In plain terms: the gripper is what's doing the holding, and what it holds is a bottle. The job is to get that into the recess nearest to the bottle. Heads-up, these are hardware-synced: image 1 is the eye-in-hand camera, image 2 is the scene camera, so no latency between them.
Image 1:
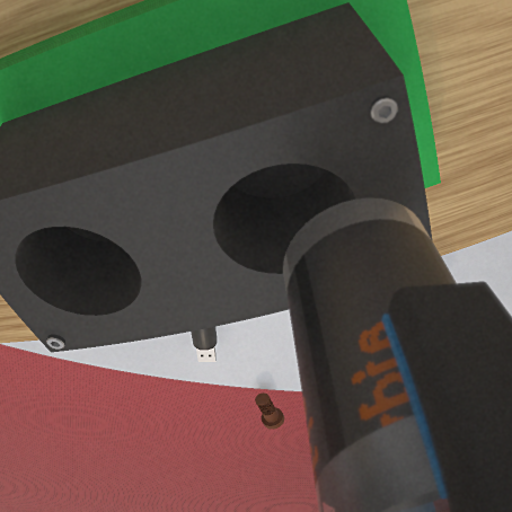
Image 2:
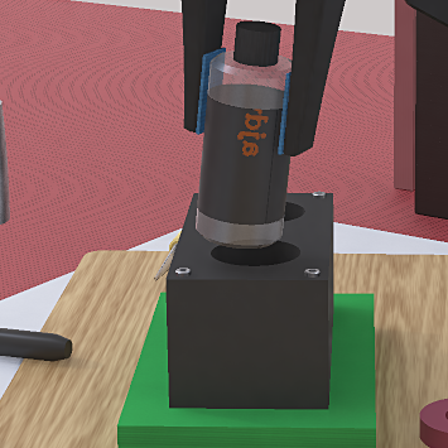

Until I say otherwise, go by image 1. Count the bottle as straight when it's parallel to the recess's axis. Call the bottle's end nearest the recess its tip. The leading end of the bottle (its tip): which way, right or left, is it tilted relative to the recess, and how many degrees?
Left, 2.5°

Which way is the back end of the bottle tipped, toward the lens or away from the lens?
Toward the lens

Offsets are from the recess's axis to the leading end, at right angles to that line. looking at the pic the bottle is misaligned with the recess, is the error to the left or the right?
to the right

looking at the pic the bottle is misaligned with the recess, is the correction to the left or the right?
to the left

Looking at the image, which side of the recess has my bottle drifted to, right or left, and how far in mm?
Right, 12.8 mm

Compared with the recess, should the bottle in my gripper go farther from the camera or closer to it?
It should go closer to the camera.
